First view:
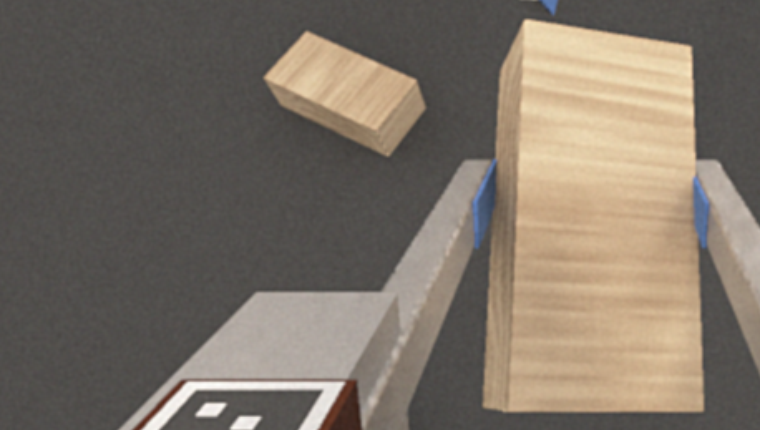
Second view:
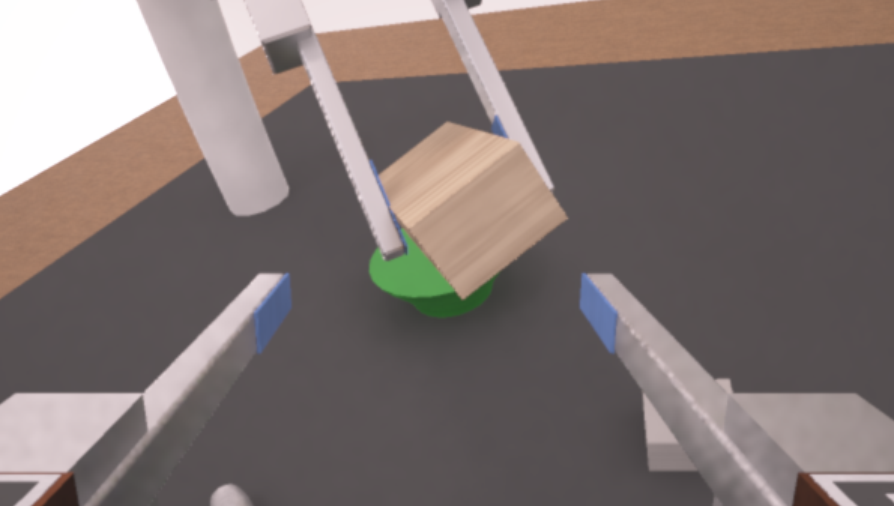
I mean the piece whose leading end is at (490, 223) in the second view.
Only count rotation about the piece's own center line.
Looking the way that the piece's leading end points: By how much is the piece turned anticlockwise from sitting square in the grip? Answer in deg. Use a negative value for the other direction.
-18

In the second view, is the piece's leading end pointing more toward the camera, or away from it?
toward
